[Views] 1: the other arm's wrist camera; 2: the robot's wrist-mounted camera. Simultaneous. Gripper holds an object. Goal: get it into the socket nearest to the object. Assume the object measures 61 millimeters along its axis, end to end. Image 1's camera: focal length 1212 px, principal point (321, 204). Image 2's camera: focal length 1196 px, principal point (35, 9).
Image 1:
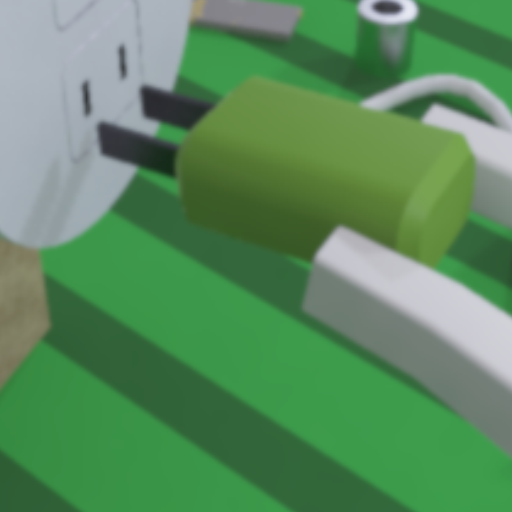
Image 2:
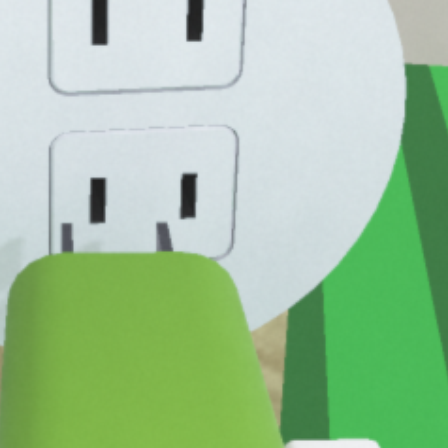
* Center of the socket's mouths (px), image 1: (105, 79)
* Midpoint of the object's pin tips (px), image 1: (120, 118)
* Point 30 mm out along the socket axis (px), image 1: (262, 121)
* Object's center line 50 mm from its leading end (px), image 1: (383, 197)
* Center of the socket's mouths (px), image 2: (143, 198)
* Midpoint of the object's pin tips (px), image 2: (114, 242)
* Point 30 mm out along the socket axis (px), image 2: (189, 321)
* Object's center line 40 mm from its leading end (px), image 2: (132, 422)
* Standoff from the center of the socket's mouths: 0.55 cm
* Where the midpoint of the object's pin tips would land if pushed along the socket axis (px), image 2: (107, 222)
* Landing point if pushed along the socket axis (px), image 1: (92, 110)
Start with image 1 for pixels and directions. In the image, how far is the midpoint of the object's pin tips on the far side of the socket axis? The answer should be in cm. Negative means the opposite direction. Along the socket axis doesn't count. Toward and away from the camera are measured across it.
-0.17
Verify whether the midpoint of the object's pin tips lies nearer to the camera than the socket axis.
Yes
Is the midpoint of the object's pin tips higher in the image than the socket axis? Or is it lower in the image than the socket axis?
Lower
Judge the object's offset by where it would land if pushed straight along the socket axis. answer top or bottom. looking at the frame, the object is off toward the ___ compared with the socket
bottom
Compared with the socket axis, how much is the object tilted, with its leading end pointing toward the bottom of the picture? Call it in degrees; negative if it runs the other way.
-1.3
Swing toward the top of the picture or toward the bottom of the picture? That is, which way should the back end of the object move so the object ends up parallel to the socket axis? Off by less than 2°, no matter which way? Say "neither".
neither
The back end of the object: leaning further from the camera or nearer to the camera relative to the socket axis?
Nearer
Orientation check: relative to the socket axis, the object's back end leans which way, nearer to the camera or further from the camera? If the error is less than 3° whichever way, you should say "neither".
Nearer
